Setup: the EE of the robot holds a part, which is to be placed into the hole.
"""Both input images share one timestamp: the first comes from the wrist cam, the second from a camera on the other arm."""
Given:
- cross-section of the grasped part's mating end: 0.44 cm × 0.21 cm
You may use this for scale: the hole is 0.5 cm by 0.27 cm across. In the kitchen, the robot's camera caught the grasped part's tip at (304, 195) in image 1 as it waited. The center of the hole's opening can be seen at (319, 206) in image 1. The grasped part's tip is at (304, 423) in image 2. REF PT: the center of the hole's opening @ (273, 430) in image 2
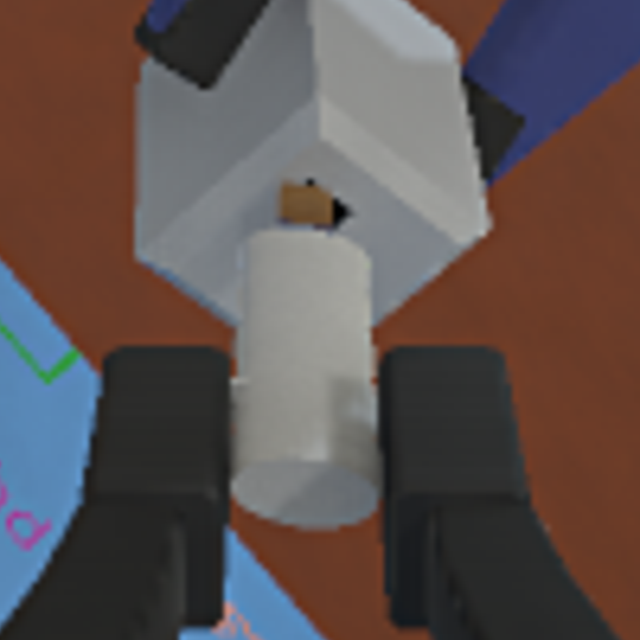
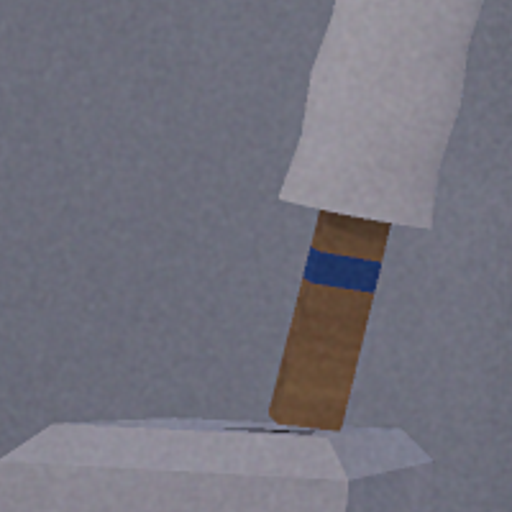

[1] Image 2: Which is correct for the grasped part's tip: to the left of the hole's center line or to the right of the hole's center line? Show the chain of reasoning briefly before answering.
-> Tip at (304, 423), hole at (273, 430)
Gap along the axis ≈ 0.5 mm
Pushed straight in, it lands at (303, 432)
Its miss has a component of 29.9 px right
Scale that way ≈ 15.77 px/mm
Offset = 29.9 / 15.77 = 1.9 mm
Final answer: Right
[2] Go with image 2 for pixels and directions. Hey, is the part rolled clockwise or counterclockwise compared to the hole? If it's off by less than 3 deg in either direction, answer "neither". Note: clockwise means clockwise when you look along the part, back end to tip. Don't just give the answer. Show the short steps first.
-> Across its tip, its midline runs from (271, 419) to (336, 427)
Matched to the hole, that would run from (272, 415) to (336, 432)
So it's rolled about 35° counterclockwise
Final answer: Counterclockwise
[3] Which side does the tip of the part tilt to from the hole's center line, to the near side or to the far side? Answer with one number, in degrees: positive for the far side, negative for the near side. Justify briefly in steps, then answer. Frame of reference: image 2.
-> If it were straight, the part would be seen about 88° from end-on
It's seen about 78° from end-on
Its back end leans 88 - 78 = 10° to the near side, so its tip points to the far side
Final answer: 10
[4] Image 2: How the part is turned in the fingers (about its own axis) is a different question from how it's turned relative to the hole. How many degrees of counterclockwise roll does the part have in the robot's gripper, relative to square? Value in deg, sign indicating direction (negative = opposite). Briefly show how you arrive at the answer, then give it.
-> Across its tip, its midline runs from (271, 419) to (336, 427)
Square in the fingers, that would run from (273, 421) to (334, 426)
So it's rolled about 8° clockwise
Final answer: -8
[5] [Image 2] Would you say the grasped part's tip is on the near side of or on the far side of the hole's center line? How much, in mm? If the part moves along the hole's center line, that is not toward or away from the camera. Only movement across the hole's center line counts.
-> Near side, 0.8 mm
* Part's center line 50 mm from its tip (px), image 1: (305, 484)
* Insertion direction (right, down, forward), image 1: [-0.05, -0.51, 0.86]
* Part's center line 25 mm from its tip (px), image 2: (398, 42)
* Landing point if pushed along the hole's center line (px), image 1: (304, 192)
